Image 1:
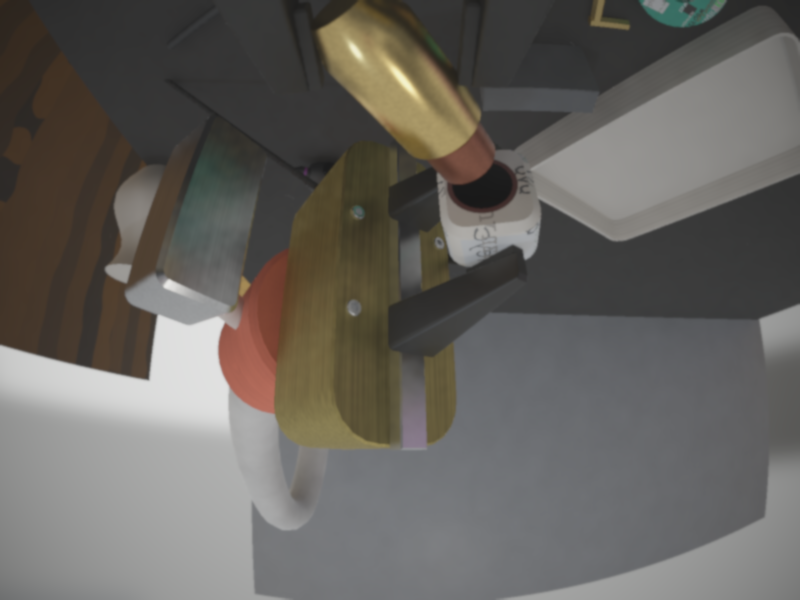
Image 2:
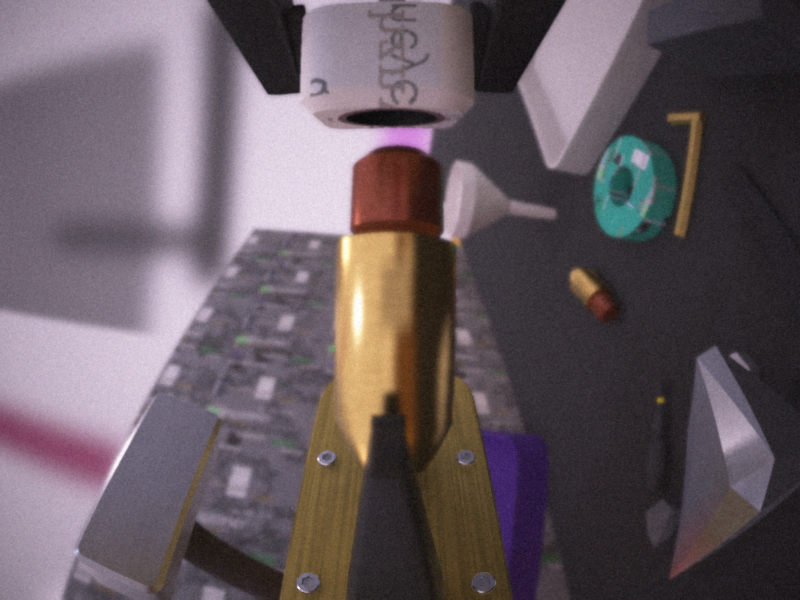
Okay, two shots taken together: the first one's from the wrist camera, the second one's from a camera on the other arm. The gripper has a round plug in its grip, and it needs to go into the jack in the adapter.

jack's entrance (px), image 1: [482, 184]
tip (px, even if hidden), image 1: [470, 163]
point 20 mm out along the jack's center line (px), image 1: [474, 122]
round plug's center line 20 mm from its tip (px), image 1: [425, 106]
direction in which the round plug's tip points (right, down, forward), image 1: [0.55, 0.31, 0.78]
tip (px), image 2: [398, 158]
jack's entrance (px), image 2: [391, 118]
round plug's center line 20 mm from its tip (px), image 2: [395, 286]
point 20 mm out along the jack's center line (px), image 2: [391, 239]
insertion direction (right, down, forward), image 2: [0.00, -0.96, -0.28]
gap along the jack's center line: 6.8 mm
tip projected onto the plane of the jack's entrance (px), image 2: [398, 115]
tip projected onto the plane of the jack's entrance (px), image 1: [472, 182]
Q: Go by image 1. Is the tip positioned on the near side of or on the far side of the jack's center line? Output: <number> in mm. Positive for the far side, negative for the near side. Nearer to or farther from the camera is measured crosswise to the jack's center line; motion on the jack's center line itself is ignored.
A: +1.0
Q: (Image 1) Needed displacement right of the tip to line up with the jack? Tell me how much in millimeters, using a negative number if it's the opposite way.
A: +2.2
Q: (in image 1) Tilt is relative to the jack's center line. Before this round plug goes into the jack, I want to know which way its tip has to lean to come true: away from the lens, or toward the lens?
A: Toward the lens
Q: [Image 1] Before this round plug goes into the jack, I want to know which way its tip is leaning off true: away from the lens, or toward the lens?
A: Away from the lens
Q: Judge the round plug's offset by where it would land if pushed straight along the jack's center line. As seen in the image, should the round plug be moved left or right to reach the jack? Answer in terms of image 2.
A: Left
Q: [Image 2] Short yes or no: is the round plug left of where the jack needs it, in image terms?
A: No
